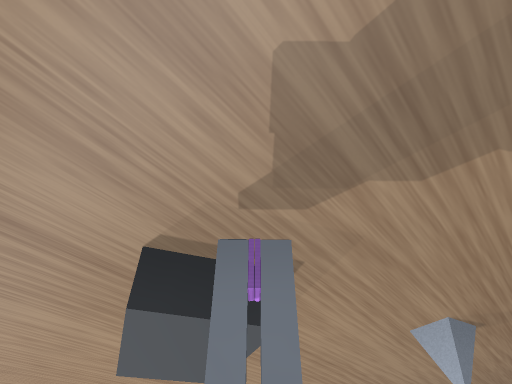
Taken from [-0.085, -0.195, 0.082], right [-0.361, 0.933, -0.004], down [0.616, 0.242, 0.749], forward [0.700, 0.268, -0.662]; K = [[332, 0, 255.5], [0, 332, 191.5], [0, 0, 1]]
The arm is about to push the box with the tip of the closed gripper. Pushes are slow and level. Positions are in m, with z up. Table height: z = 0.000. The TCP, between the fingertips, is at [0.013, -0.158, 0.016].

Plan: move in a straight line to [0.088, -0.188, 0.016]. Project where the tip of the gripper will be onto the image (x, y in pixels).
[144, 308]

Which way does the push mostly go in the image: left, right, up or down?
left

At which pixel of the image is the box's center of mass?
[187, 329]

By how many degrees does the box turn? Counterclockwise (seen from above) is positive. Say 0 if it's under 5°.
24
